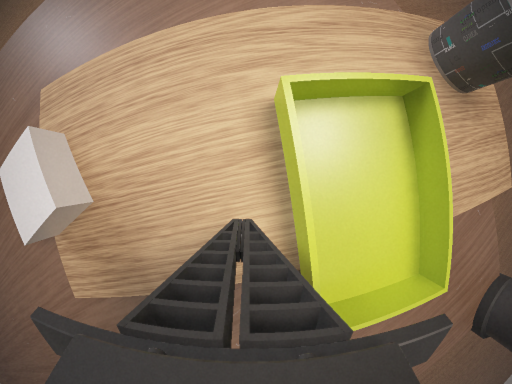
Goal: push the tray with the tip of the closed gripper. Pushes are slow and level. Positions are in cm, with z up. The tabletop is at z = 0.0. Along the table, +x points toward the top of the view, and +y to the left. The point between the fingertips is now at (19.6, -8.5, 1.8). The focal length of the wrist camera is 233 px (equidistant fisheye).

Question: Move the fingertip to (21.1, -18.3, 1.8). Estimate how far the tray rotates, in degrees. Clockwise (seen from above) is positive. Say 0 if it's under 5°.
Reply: 0
